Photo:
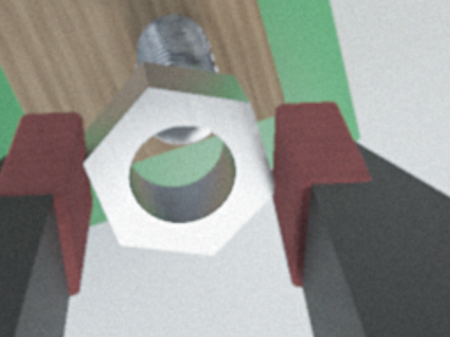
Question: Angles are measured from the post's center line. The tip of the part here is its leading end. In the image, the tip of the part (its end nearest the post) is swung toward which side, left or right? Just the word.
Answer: left
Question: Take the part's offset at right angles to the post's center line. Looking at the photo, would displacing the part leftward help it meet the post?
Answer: No
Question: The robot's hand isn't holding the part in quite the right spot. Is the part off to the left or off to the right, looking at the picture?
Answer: It's off to the left.
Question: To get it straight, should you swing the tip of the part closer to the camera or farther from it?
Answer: closer
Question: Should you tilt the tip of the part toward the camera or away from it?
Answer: toward
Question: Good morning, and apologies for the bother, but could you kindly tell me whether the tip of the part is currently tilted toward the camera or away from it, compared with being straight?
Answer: Away
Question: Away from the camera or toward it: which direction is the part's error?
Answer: Away from the camera.
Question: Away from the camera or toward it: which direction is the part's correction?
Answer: Toward the camera.
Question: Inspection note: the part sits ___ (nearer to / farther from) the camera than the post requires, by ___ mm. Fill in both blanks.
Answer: Farther from, 1 mm
